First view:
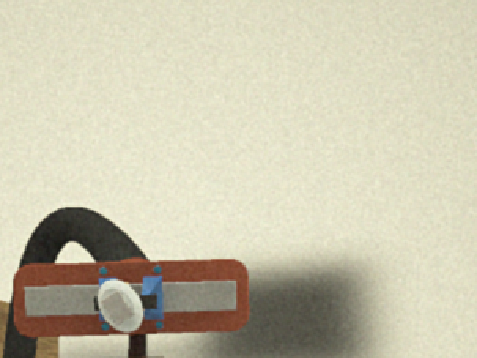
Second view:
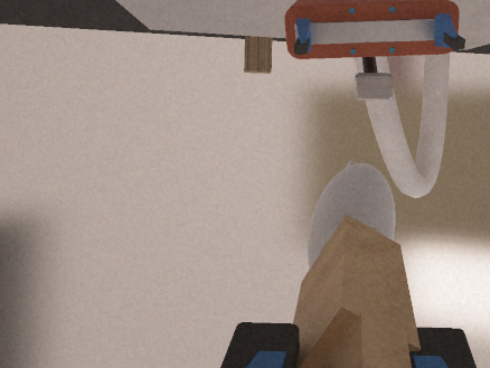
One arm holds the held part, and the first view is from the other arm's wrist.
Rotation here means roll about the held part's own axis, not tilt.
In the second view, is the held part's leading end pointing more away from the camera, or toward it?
away
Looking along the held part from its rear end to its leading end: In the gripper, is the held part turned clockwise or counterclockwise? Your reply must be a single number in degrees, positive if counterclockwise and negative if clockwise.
-30
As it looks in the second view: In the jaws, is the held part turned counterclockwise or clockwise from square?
clockwise
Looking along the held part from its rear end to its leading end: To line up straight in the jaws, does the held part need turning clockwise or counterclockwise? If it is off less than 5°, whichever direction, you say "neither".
counterclockwise
